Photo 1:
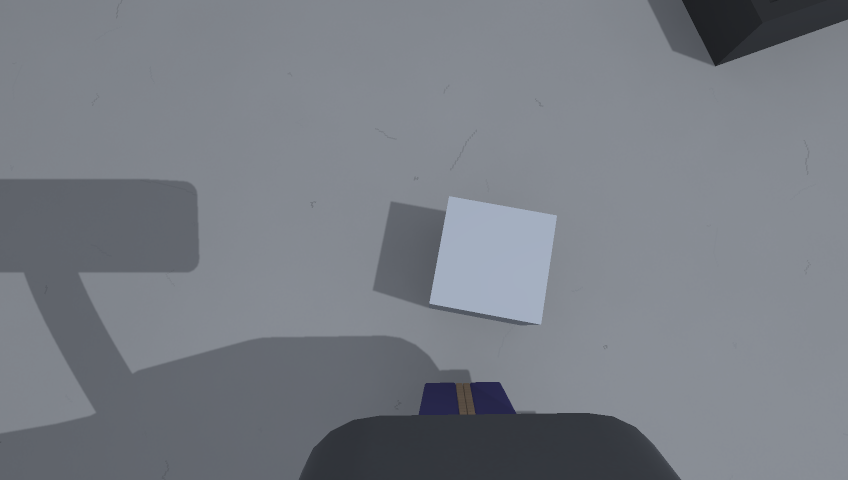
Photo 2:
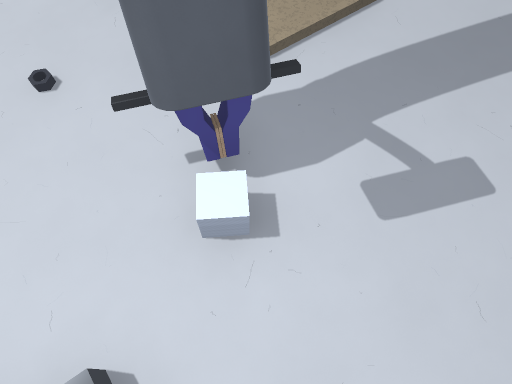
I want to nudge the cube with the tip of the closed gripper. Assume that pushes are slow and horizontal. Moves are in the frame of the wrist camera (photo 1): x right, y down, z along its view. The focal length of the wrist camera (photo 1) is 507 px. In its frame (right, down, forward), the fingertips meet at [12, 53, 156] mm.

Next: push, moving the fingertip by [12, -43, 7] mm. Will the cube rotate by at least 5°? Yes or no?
Yes
